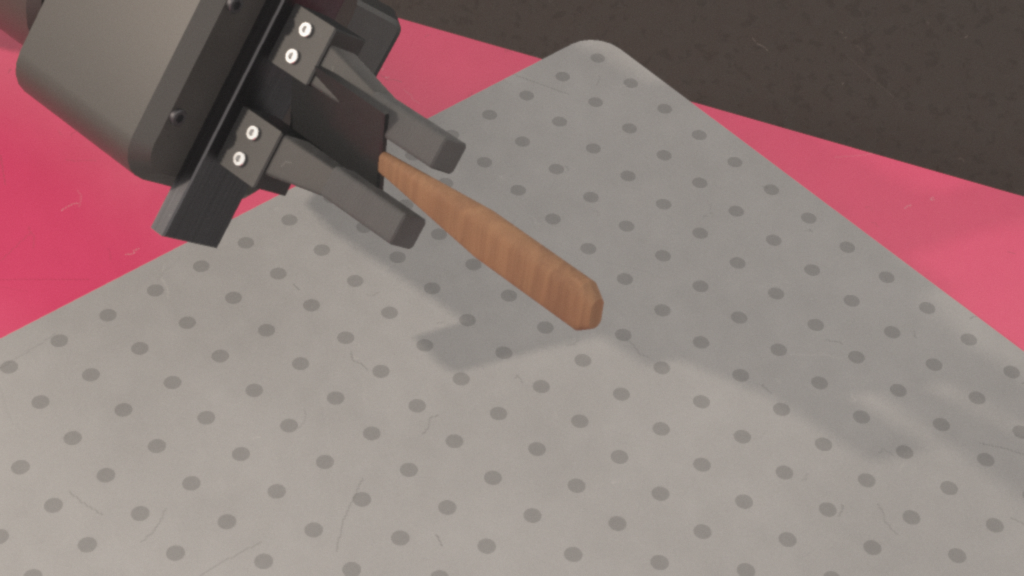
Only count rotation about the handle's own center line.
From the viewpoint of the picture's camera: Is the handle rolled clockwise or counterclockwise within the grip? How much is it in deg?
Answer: 31° counterclockwise
